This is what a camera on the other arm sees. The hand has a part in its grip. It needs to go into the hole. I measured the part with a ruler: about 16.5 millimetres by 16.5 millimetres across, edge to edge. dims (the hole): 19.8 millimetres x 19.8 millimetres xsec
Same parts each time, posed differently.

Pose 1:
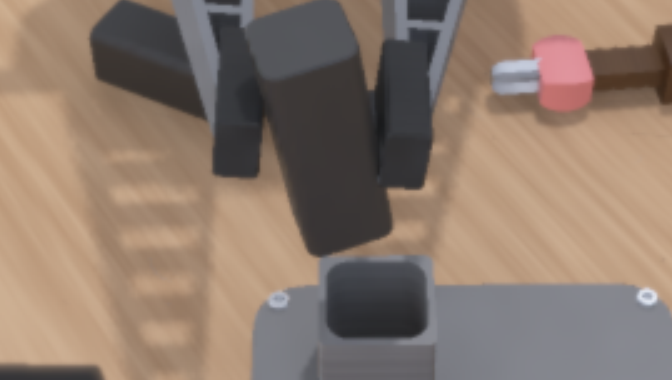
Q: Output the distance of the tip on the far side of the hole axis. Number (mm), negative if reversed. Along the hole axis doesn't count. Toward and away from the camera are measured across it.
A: -0.4
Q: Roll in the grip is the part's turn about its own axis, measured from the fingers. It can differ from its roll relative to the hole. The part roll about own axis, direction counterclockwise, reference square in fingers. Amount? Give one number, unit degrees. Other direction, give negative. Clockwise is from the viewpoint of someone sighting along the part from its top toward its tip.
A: +15
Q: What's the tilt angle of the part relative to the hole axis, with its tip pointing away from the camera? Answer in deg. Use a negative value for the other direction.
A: 0
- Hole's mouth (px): [376, 299]
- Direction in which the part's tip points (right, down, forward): [0.15, 0.60, 0.78]
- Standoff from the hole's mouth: 23.1 mm

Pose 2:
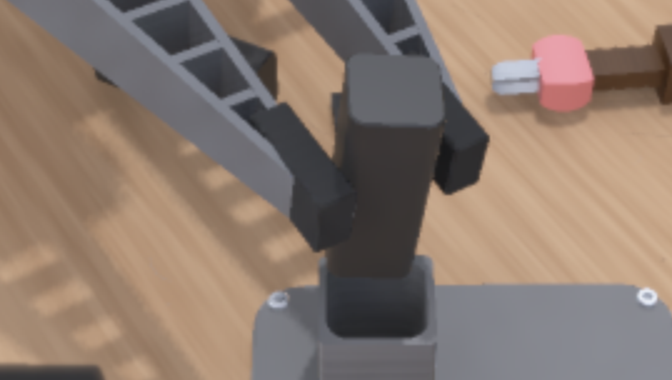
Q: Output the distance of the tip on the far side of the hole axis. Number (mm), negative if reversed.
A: +5.3
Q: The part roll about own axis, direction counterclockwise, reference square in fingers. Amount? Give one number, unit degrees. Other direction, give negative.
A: -29
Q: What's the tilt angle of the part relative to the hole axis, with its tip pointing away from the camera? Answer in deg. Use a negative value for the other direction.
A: +4
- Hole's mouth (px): [376, 299]
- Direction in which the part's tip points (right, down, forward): [-0.11, 0.55, 0.83]
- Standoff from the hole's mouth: 9.8 mm

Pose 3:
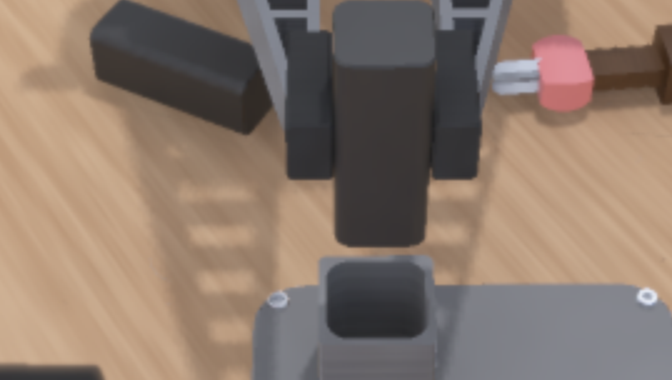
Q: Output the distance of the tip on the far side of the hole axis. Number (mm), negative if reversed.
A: 0.0
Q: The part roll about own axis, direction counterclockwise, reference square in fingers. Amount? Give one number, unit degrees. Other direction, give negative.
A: 0
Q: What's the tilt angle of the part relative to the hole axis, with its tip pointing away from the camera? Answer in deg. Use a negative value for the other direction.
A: 0
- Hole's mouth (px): [376, 299]
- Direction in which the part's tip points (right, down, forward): [-0.01, 0.61, 0.79]
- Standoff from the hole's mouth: 23.7 mm

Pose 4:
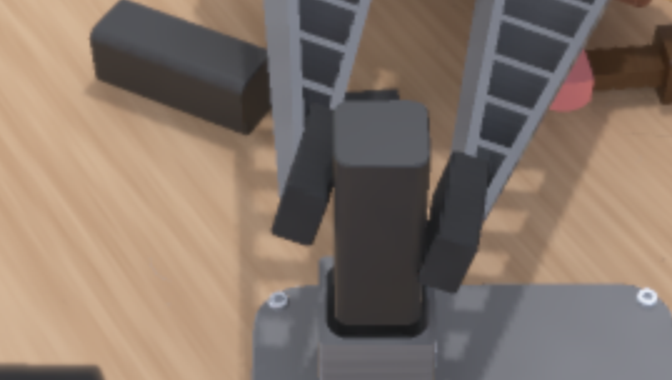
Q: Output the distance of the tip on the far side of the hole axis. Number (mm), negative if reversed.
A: -0.1
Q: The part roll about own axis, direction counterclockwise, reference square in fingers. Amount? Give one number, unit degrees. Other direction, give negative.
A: +11
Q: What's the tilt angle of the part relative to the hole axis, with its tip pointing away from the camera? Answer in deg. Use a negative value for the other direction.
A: 0
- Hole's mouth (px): [376, 299]
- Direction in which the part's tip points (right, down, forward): [-0.01, 0.61, 0.79]
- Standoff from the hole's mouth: 1.9 mm

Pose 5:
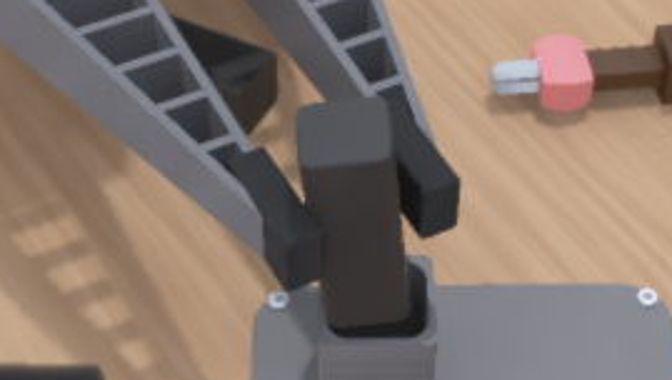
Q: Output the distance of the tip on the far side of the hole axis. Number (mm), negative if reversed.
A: -0.1
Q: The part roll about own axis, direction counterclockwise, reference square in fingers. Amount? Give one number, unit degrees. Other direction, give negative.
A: -25
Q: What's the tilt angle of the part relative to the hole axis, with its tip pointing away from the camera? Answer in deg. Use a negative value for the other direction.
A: -1
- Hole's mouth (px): [376, 299]
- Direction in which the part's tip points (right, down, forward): [0.10, 0.62, 0.78]
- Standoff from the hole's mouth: 1.9 mm

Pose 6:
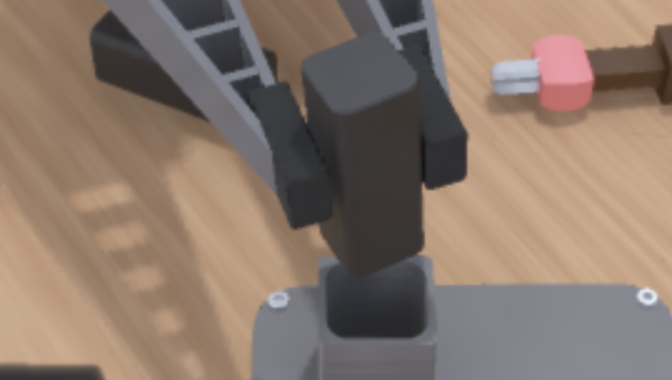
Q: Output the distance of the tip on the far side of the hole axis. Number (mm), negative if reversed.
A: +6.5
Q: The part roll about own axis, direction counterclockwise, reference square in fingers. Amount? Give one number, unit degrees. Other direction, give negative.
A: +8
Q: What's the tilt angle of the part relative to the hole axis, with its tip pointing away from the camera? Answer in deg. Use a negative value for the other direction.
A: +1
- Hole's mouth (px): [376, 299]
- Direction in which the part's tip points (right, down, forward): [0.06, 0.60, 0.80]
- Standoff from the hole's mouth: 10.3 mm

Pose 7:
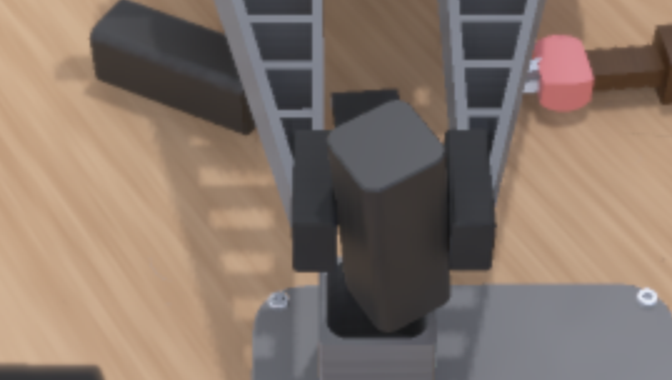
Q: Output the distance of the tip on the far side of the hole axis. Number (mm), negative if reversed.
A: +0.6
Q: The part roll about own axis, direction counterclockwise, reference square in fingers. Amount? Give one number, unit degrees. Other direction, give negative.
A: +29
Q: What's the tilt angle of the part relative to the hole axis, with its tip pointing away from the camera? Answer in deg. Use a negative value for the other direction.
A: +5
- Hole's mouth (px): [376, 299]
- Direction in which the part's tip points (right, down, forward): [0.07, 0.53, 0.84]
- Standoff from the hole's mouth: 2.5 mm

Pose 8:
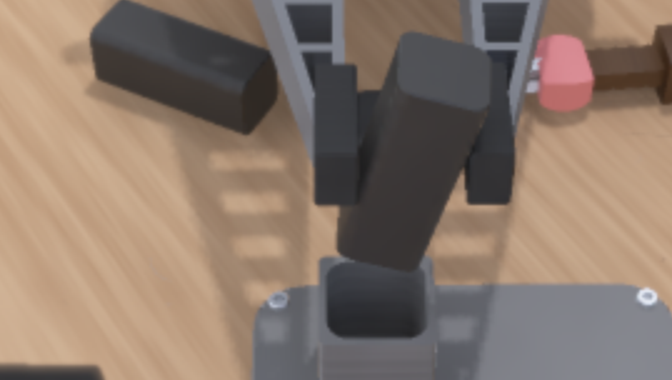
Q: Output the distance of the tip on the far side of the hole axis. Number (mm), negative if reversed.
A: +5.7
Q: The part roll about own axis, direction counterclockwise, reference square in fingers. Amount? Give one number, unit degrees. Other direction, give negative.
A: -4
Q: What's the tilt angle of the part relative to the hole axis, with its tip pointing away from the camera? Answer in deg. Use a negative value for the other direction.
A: -1
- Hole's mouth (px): [376, 299]
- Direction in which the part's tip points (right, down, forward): [-0.26, 0.59, 0.77]
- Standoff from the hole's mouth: 12.1 mm
